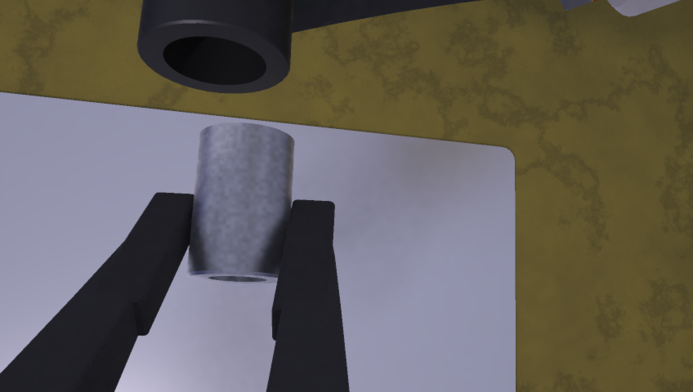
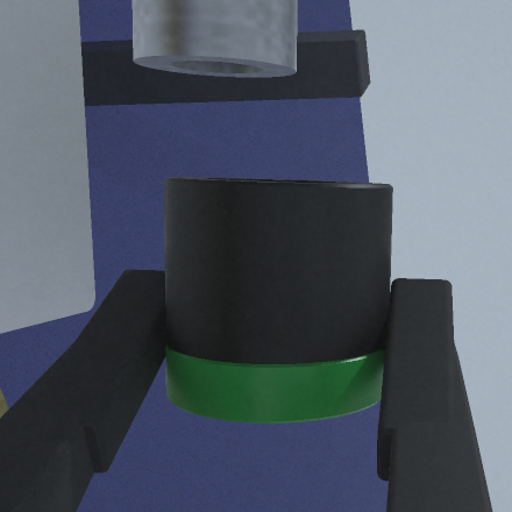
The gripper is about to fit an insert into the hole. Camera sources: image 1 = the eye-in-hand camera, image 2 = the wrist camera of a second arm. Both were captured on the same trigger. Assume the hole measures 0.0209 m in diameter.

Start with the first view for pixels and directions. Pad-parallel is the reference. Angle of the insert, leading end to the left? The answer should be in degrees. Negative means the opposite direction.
1
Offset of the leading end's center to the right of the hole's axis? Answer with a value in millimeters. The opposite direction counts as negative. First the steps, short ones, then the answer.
Leading end at [247, 140], hole at [215, 62]
Gap along the axis ≈ 14.1 mm
Pushed straight in, it lands at [252, 79]
Its miss has a component of 37.8 px to the right
Scale that way ≈ 4.8 px/mm
Offset = 37.8 / 4.8 = 7.9 mm
So: 7.9
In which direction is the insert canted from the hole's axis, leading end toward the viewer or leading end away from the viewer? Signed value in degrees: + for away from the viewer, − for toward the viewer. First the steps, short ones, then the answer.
If it were straight, the insert would be seen about 71° from end-on
It's seen about 71° from end-on
Its tail end leans 71 - 71 = 0°
So: 0
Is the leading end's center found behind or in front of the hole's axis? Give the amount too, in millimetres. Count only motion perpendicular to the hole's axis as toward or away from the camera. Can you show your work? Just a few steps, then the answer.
The first view: leading end at [247, 140], hole at [215, 62]
The second view: leading end at [217, 67], hole at [281, 180]
Let g be the gap along the axis, d the offset away from the first view's camera, and s the offset to the right in the first view
s ≈ 7.9 mm
In the first view it looks 15.1 mm out along the axis: 0.89 g + 0.45 d - 0.02 s = 15.1
In the second view it looks -8.2 mm across the axis (right is positive): -0.93 d - 0.37 s = -8.2
Solving: g = 14.3 mm, d = 5.7 mm
So: 5.7 mm behind
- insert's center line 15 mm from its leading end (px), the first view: [242, 208]
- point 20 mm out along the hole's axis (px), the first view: [207, 154]
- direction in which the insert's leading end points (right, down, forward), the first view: [0.02, -0.97, 0.25]
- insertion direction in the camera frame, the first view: [0.02, -0.97, 0.25]
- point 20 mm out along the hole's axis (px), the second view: [283, 31]
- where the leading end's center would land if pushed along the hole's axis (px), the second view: [217, 179]
